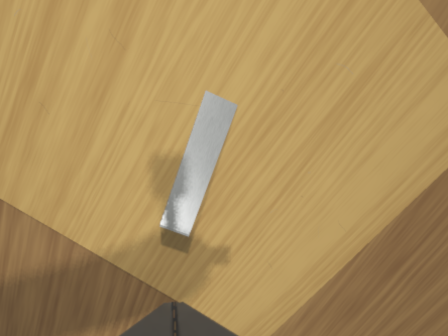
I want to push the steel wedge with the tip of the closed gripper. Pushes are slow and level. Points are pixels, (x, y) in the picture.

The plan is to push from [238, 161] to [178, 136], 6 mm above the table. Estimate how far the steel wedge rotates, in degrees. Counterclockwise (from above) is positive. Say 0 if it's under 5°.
41
